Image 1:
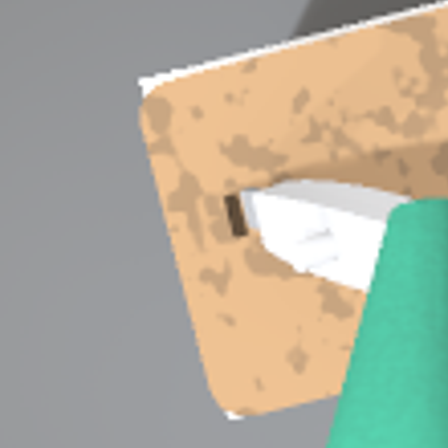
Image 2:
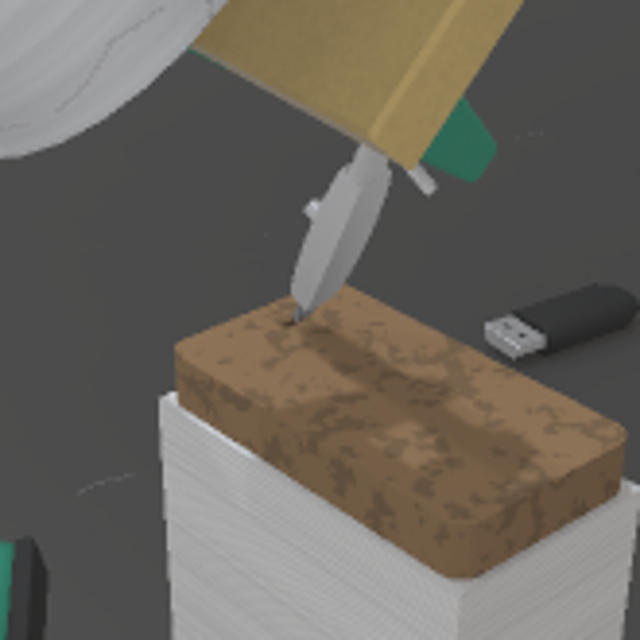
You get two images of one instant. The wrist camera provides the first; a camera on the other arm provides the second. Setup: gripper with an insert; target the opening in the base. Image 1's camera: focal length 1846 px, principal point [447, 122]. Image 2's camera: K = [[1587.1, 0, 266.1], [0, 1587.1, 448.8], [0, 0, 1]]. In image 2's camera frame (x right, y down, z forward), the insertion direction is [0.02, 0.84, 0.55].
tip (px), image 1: [248, 206]
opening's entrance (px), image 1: [235, 215]
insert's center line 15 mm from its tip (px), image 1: [317, 225]
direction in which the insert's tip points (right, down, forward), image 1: [-0.50, -0.07, 0.86]
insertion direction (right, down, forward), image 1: [0.07, -0.03, 1.00]
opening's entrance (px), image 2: [292, 322]
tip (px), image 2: [303, 315]
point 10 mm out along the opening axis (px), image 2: [292, 262]
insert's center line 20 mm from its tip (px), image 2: [333, 247]
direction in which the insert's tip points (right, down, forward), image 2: [-0.19, 0.40, 0.90]
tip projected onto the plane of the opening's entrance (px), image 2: [303, 325]
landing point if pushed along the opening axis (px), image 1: [251, 205]
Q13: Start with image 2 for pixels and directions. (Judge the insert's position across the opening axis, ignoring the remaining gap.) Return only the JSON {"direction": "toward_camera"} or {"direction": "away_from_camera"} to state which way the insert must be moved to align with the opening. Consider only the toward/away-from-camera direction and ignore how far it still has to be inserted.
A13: {"direction": "away_from_camera"}
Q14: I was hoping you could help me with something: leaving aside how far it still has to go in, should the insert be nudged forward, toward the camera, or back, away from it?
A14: back
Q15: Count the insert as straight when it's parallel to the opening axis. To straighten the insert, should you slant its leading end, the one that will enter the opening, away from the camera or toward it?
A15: toward
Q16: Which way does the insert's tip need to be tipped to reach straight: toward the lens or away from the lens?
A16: Toward the lens, by 32.5°.
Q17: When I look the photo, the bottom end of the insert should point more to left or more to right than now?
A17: right
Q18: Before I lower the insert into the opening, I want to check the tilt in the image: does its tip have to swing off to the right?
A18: Yes
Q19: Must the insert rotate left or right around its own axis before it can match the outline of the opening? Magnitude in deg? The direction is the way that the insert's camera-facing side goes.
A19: 0.1° left
